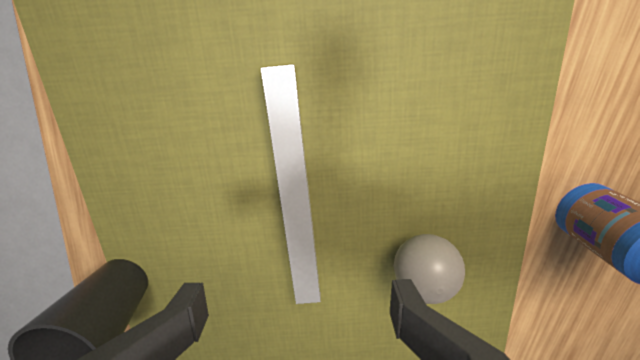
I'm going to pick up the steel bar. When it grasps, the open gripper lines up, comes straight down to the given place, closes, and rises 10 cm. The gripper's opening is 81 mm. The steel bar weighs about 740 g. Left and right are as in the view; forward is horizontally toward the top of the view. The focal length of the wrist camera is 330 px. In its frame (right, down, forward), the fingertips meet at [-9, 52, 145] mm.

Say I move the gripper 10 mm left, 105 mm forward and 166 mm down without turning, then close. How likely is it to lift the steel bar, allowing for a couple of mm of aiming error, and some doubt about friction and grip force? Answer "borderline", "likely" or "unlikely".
unlikely
